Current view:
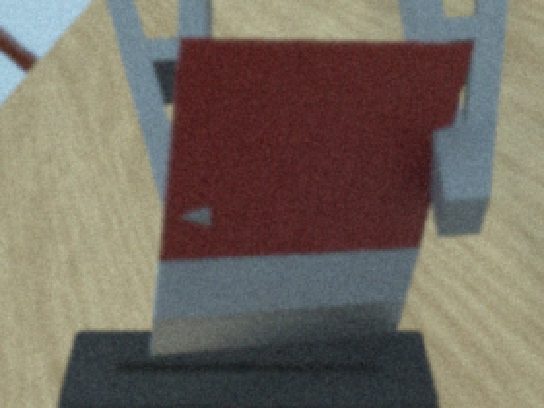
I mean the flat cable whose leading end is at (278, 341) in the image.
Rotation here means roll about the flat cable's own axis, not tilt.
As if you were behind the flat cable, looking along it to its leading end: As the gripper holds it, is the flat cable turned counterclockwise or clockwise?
counterclockwise
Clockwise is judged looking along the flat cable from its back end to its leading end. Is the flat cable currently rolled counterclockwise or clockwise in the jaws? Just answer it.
counterclockwise
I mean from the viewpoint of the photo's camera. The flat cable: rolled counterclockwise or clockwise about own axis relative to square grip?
counterclockwise
